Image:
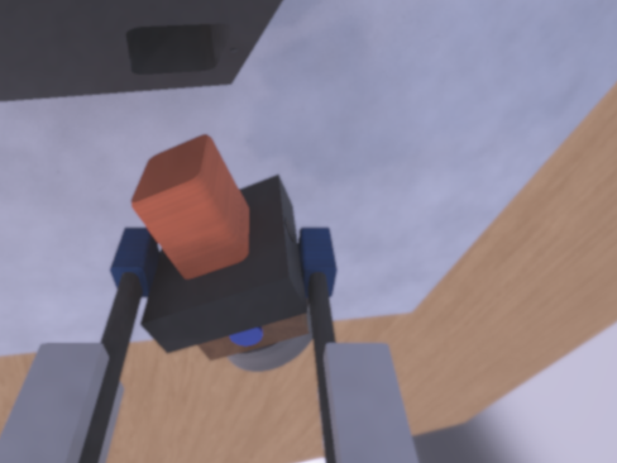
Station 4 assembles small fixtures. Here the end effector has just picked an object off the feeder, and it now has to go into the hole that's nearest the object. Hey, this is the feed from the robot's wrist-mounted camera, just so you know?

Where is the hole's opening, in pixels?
(177, 52)
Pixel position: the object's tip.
(171, 165)
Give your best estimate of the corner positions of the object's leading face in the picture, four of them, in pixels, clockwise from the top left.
(149, 156), (208, 131), (199, 177), (128, 205)
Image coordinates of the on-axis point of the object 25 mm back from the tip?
(210, 228)
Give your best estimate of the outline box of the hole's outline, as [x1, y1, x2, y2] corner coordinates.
[124, 22, 235, 75]
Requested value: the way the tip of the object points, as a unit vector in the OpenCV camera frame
[-0.39, -0.71, -0.59]
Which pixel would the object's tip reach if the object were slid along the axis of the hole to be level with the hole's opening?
(155, 72)
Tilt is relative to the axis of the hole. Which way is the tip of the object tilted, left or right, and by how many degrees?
Left, 21 degrees
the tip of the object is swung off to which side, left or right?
left
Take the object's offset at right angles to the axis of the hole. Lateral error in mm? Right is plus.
-6.5 mm
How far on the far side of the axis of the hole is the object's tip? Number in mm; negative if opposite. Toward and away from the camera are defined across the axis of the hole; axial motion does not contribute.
14.2
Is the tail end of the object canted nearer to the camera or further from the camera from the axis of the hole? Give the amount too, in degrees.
28° further
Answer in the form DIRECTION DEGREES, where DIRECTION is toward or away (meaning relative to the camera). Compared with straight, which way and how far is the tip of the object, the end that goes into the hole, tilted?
toward 28
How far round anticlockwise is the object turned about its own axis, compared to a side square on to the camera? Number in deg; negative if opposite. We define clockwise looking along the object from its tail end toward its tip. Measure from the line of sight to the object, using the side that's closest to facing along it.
22
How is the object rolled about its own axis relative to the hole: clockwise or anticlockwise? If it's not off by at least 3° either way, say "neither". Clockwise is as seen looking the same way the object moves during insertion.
anticlockwise
